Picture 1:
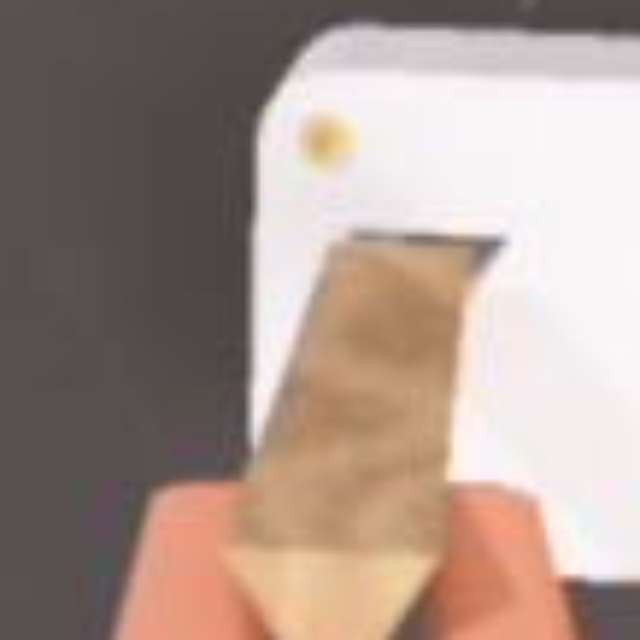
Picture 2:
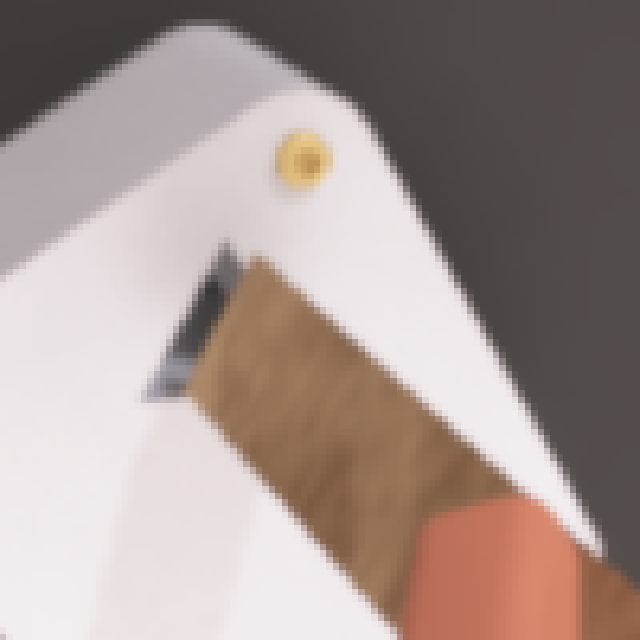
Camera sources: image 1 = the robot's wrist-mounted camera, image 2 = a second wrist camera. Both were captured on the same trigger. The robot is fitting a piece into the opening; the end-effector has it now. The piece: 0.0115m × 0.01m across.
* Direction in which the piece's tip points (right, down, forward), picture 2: [-0.44, -0.39, 0.81]

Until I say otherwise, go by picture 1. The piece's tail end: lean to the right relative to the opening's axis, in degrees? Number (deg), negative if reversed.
0
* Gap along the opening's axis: 5.4 mm
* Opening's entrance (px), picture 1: (426, 279)
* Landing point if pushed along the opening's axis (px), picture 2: (230, 310)

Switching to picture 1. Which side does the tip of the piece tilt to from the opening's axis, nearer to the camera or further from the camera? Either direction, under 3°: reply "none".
none
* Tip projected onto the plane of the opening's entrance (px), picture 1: (403, 261)
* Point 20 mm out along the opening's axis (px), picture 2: (321, 440)
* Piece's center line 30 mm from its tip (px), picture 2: (418, 496)
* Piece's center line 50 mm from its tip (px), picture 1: (348, 520)
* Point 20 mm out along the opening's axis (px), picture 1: (414, 354)
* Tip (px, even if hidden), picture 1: (399, 278)
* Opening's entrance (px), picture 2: (225, 341)
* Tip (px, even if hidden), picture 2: (253, 333)
